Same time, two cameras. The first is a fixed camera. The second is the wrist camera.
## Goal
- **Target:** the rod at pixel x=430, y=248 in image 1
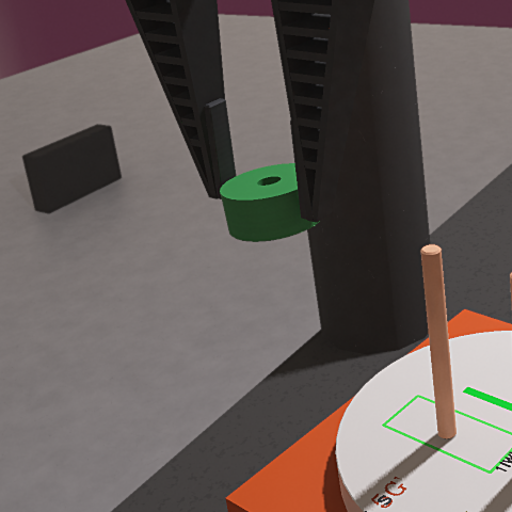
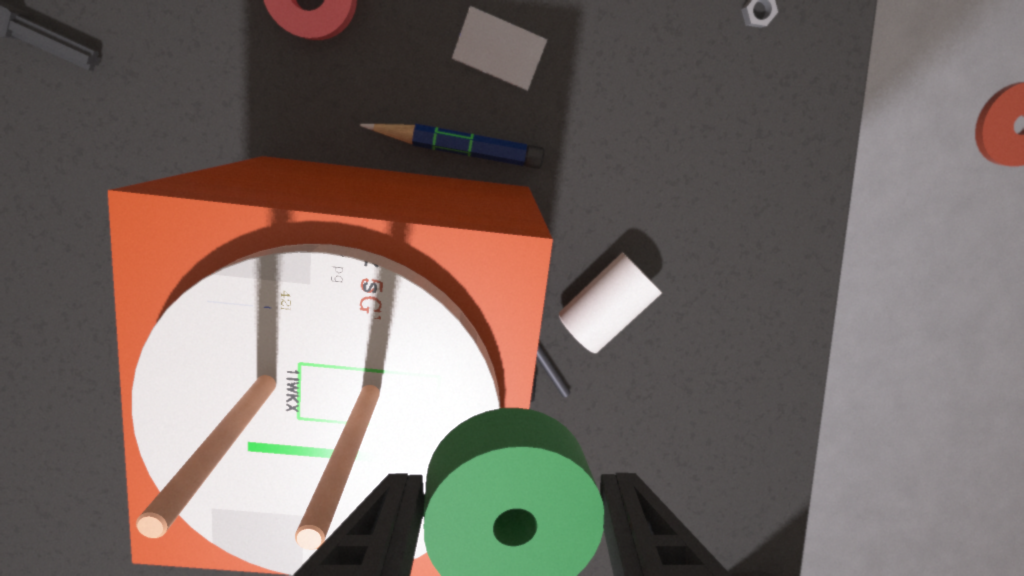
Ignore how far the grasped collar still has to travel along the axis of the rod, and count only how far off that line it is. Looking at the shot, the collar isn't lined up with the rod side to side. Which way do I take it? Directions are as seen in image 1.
Right

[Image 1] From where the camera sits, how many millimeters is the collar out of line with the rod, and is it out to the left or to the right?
43.9 mm, to the left

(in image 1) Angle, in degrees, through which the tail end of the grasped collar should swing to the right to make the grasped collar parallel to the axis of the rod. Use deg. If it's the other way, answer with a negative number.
3.2

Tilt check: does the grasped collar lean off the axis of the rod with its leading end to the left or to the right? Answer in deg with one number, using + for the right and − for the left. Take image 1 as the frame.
3.2

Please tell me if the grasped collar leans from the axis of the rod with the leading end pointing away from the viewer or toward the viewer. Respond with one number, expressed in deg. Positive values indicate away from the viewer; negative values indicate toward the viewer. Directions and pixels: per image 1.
-2.8

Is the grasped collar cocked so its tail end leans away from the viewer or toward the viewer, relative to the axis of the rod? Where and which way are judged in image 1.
Away

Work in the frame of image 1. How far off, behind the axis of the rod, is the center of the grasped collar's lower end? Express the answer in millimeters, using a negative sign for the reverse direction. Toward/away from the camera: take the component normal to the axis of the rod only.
8.4

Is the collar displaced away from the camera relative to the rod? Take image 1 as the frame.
Yes
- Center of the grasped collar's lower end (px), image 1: (277, 221)
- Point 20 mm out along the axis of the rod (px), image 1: (425, 186)
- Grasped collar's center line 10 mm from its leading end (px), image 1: (270, 190)
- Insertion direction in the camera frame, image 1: [0.08, 0.94, 0.33]
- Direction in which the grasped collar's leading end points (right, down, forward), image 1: [0.15, 0.95, 0.28]
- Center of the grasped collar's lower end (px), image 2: (507, 479)
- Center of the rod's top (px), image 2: (309, 539)
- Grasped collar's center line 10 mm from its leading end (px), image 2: (513, 515)
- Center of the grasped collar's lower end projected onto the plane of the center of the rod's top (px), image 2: (505, 446)
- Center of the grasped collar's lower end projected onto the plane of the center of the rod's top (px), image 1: (282, 255)

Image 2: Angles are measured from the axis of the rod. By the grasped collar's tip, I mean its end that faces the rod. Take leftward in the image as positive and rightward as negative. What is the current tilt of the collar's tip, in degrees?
4.2°
